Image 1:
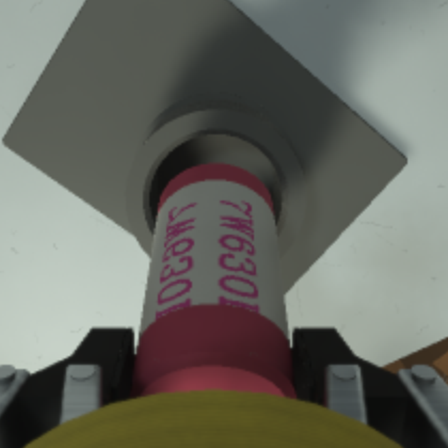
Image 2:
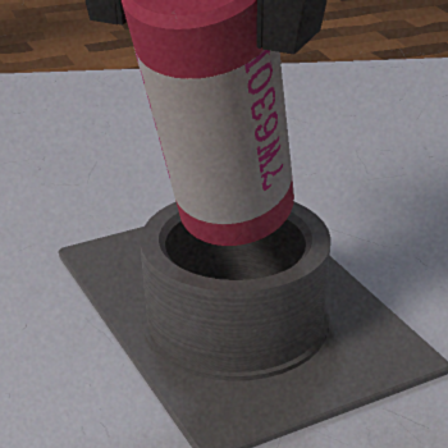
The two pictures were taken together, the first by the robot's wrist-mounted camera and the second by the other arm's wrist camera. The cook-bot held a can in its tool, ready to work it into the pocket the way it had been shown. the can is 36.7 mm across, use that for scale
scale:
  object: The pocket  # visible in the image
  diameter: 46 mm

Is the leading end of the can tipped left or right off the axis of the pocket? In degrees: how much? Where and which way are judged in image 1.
1.0° right

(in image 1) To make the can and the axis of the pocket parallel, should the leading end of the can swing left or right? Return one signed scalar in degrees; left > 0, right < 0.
1.0
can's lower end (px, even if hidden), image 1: (215, 209)
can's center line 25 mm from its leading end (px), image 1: (215, 260)

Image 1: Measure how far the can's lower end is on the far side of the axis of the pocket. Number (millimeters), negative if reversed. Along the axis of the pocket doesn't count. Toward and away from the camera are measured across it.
-1.1
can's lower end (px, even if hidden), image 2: (237, 206)
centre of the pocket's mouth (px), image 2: (235, 236)
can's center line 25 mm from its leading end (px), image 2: (225, 142)
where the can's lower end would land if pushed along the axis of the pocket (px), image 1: (215, 200)
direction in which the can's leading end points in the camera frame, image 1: [0.01, -0.68, 0.73]
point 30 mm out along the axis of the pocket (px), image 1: (216, 234)
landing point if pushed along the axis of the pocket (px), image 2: (237, 235)
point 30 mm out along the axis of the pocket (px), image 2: (235, 147)
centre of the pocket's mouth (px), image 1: (215, 203)

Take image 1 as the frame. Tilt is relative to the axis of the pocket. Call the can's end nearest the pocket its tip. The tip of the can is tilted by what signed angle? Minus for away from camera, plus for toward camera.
+17.9°

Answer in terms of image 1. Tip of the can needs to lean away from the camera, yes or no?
Yes
